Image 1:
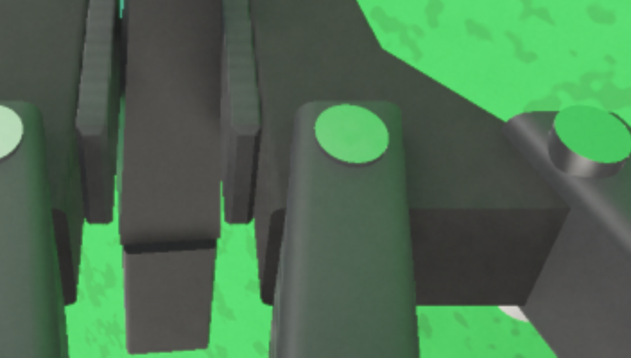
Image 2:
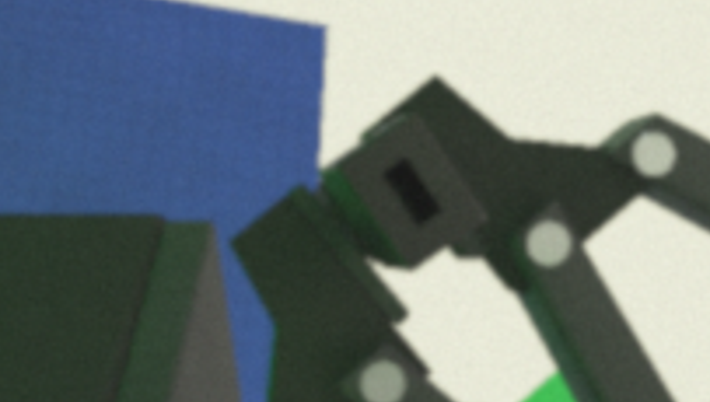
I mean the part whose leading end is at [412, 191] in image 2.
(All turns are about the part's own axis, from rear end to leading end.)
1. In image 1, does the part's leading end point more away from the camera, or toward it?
Away
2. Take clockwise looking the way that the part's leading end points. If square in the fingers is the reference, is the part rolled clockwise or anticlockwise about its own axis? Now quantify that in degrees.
Anticlockwise, 5°
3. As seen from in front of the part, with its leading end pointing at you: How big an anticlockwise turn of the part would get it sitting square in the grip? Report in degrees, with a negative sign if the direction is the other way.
5
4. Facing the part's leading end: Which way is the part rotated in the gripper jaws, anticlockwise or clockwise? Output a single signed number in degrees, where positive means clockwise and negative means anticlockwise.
5
